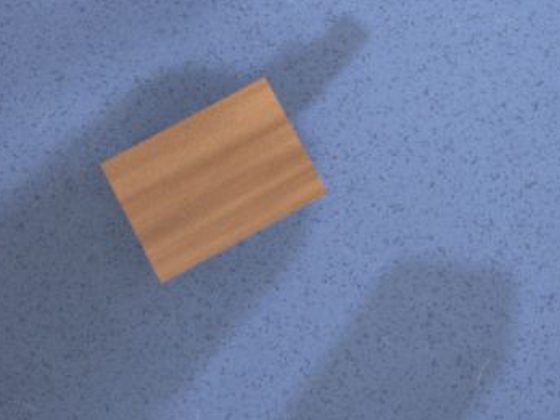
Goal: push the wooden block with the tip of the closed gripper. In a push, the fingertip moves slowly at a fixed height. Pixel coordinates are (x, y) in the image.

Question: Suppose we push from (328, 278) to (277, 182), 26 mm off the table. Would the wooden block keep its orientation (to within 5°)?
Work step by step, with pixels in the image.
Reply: In the image, it goes mostly up.
The center of mass is at (215, 176).
The push's line passes right of the center of mass.
Pushing up, right of the center of mass, turns it counterclockwise.
Answer: No
